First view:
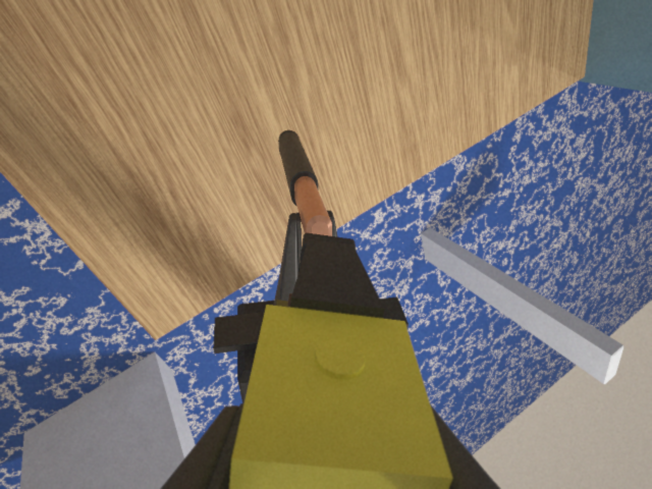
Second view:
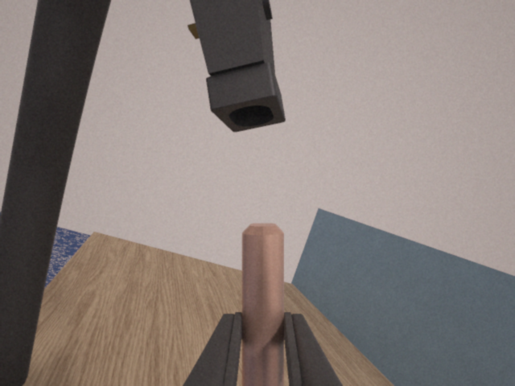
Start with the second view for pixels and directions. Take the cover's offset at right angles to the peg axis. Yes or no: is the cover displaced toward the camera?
No

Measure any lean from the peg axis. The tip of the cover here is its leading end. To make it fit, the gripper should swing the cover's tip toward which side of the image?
Left

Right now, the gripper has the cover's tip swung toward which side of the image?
Right

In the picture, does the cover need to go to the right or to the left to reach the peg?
It needs to go to the right.

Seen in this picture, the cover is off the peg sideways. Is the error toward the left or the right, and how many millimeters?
Toward the left, 3.1 mm

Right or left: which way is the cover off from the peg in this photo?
It's off to the left.

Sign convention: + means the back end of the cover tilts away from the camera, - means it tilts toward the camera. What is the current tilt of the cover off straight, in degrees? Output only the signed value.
+4

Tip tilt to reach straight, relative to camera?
4° away from the camera.
